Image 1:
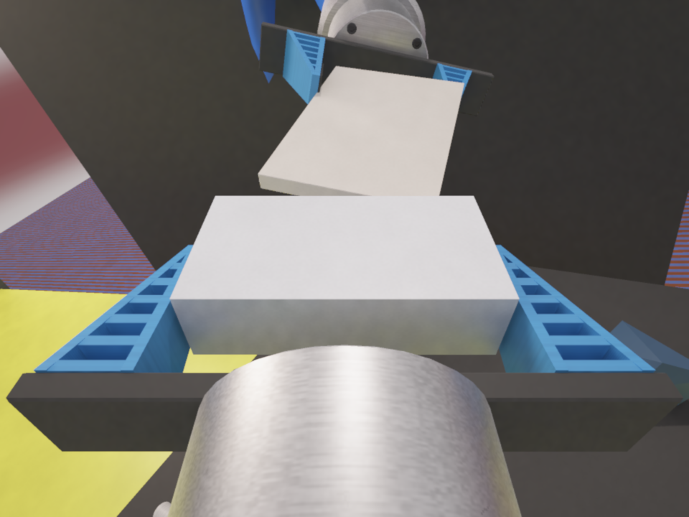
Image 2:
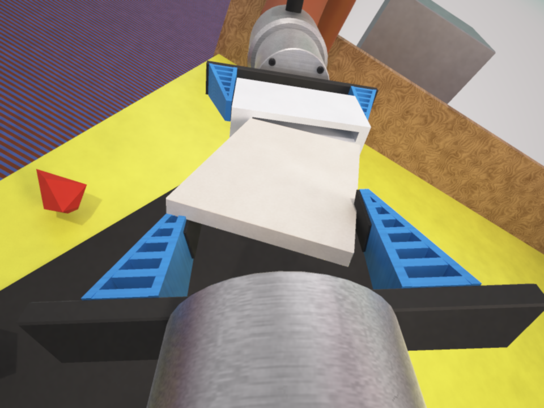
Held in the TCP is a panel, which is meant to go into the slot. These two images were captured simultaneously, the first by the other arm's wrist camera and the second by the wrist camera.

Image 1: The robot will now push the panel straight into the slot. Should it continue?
Not yet. Swing the panel's back end 17° left and 8° away from the camera, pivoting on its leading end. Move the panel 0.0024 m left and 0.0009 m away from the camera. Then guide it straight in.

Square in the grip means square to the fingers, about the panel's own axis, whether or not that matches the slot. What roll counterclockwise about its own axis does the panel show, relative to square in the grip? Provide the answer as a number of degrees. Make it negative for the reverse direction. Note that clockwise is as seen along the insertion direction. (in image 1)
-12

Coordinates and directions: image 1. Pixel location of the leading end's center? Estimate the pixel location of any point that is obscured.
(343, 197)

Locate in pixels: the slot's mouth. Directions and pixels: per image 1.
(335, 215)

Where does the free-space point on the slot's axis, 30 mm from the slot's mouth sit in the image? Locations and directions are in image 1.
(336, 168)

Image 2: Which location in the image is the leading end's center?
(302, 136)

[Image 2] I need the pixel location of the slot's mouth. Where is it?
(305, 130)

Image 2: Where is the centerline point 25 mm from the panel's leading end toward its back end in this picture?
(294, 154)

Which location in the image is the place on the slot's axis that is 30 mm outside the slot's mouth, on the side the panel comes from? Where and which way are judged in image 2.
(311, 160)

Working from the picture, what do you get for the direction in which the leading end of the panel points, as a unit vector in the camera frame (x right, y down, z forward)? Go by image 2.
[0.25, -0.51, 0.82]

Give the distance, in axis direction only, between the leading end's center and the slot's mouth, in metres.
0.0090

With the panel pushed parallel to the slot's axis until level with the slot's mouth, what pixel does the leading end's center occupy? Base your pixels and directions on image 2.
(301, 128)

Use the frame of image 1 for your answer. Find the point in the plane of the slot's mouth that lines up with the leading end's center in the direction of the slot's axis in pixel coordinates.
(343, 213)

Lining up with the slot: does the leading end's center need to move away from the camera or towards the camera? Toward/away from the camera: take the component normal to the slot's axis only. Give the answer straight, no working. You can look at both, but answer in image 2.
Away

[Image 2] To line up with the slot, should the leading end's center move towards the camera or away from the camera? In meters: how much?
0.0017 m away

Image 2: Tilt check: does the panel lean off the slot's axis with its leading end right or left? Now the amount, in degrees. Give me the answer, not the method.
13° right

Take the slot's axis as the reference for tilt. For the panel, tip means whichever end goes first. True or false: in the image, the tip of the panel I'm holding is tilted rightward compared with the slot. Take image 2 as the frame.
True

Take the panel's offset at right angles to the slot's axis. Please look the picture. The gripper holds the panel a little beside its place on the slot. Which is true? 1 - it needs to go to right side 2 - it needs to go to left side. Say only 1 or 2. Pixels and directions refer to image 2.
1

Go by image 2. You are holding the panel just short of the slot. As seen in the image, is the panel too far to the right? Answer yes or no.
No
